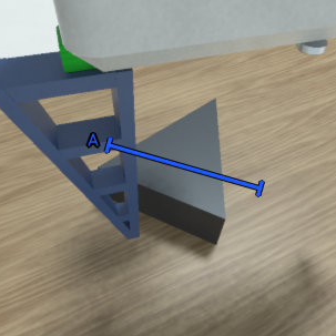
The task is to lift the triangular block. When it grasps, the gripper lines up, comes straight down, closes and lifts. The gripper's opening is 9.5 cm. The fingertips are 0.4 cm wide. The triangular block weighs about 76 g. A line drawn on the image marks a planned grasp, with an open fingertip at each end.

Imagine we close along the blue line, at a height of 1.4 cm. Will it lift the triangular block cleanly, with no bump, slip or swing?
Yes
